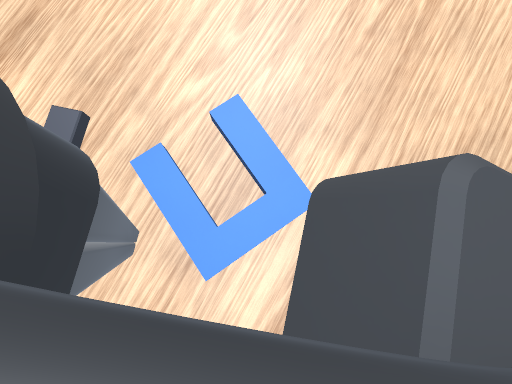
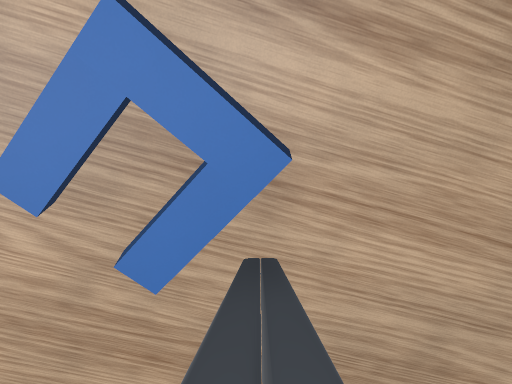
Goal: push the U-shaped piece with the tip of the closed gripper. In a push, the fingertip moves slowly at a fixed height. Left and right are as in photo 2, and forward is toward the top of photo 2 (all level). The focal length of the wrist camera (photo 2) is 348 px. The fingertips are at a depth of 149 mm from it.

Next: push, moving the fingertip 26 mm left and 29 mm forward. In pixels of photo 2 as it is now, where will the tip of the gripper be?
(193, 200)

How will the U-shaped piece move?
It slides along with almost no turn.

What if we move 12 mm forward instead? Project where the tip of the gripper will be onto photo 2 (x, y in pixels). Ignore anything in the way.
(260, 238)

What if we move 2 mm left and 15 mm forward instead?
(256, 232)

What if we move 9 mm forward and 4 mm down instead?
(260, 239)

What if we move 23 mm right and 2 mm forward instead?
(313, 258)

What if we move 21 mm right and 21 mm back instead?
(305, 300)
